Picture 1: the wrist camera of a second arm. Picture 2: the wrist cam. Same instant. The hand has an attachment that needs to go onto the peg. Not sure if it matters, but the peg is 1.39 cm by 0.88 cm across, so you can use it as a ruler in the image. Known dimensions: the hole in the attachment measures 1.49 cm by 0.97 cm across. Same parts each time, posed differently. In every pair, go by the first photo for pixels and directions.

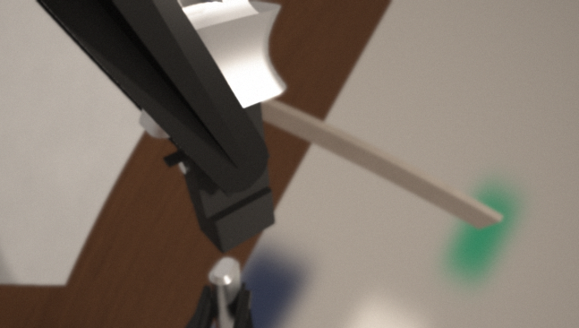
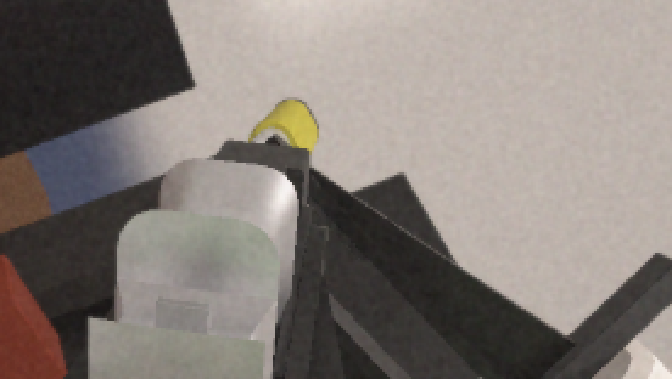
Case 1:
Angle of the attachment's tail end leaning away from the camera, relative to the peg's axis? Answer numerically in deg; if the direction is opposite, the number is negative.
-3
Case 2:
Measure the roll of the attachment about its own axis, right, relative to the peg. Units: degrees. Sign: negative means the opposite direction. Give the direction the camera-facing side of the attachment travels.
-34
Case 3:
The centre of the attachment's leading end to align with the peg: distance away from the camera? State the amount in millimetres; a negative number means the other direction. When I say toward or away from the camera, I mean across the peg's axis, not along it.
2.1
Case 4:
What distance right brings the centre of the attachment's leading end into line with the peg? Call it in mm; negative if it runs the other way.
-5.1

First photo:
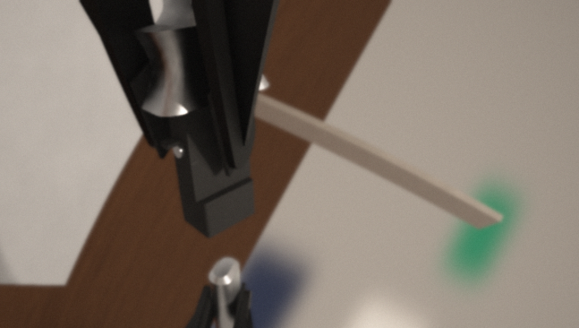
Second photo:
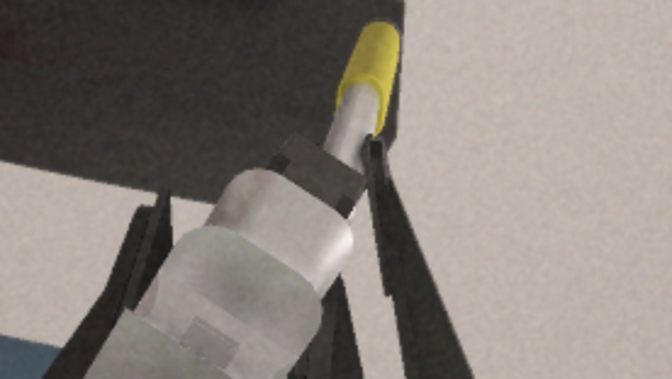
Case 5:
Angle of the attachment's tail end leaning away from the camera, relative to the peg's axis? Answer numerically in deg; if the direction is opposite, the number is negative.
3
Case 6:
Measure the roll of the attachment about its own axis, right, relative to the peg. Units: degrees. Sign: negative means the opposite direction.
-26
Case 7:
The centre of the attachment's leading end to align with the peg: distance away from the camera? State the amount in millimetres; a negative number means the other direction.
-7.3
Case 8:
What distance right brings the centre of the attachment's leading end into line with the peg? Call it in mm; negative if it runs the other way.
0.4

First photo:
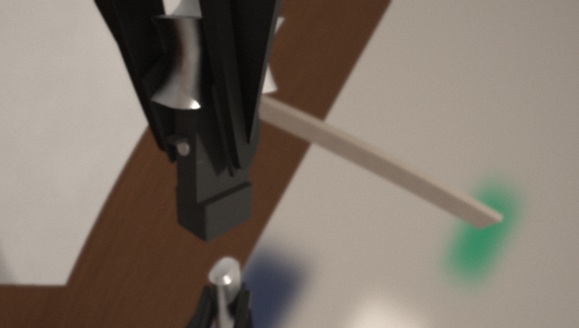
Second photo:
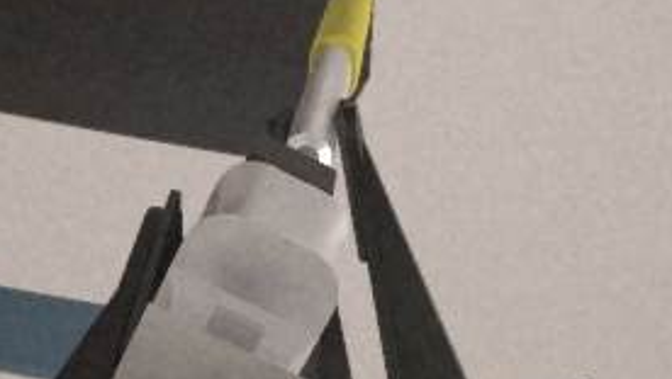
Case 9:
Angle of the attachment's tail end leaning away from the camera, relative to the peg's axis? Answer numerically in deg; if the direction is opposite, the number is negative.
6
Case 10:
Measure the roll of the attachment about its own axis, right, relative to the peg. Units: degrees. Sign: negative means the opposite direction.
-21
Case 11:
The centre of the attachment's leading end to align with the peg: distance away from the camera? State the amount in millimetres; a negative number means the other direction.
-3.1
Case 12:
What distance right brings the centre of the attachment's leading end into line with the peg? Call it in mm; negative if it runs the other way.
2.2

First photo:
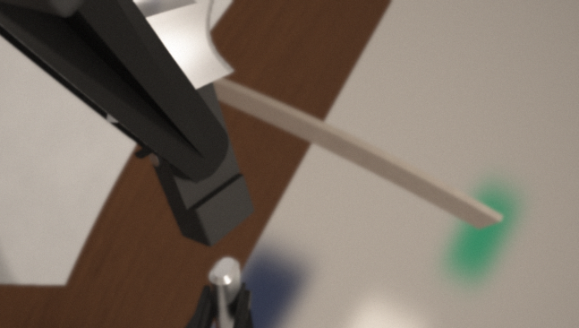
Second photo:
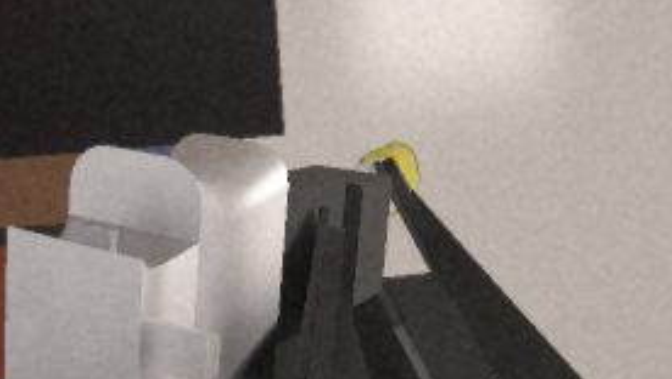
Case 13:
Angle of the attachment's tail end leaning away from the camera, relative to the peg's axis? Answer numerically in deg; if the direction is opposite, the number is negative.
9
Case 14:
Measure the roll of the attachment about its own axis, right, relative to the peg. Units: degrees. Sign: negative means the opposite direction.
-20
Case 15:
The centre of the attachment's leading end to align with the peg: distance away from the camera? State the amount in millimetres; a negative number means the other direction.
1.7
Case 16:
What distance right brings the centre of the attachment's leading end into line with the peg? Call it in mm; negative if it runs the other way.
0.8

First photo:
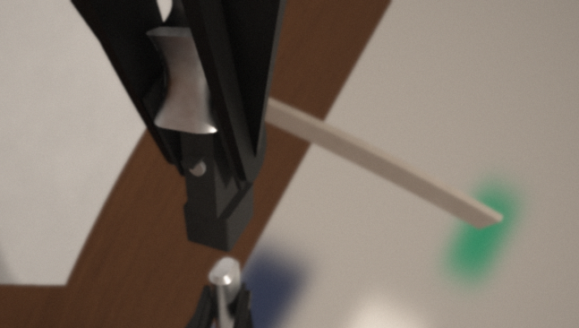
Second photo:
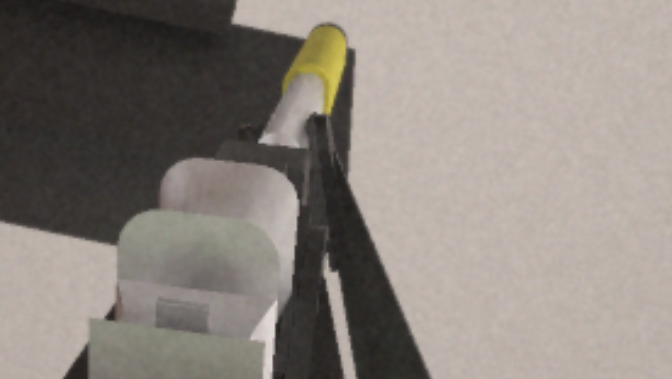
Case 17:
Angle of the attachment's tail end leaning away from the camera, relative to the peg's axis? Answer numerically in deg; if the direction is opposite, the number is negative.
0
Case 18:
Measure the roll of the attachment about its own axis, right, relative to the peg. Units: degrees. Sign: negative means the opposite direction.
0
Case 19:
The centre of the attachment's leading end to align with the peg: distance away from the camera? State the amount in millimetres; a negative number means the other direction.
0.0
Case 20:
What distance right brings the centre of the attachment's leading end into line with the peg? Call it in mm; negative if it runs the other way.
0.0

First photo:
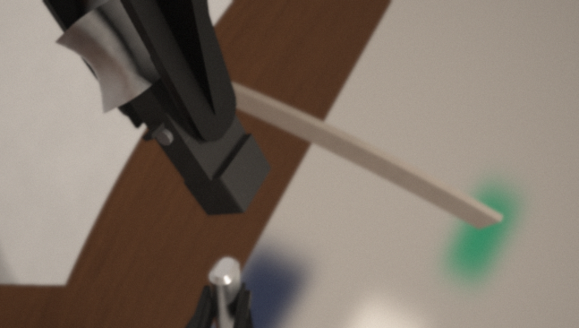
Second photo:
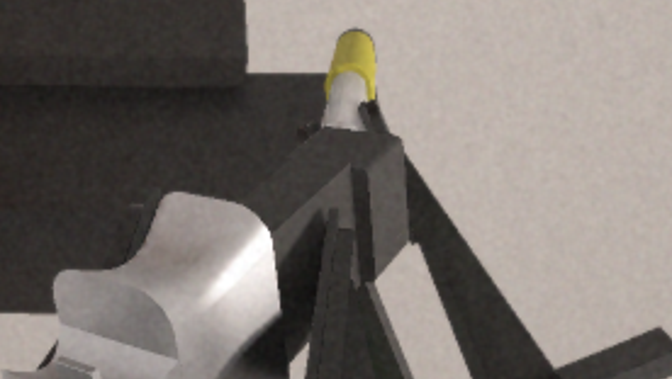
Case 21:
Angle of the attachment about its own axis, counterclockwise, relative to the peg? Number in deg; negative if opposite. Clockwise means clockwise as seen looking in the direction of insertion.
-5
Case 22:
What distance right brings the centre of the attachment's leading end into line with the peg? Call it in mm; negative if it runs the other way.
-6.1
